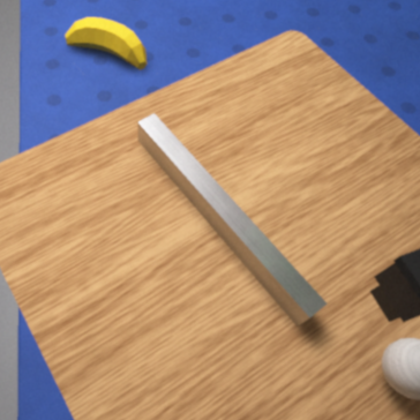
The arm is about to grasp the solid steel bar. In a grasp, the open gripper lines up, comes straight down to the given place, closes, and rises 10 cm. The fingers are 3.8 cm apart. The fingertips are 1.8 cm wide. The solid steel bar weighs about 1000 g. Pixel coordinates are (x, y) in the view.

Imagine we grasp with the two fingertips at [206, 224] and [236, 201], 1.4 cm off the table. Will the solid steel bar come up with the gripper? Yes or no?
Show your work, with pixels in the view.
Way in: clear.
The fingers overlap it by 1.6 cm from their tips.
Width at the pads: 2.0 cm
Once gripped, the pads press on it head-on.
Weight: about 1000 g
Center of mass: [219, 210], 0.2 cm horizontally from the middle of where it's gripped
The pads can hold that.
Answer: Yes
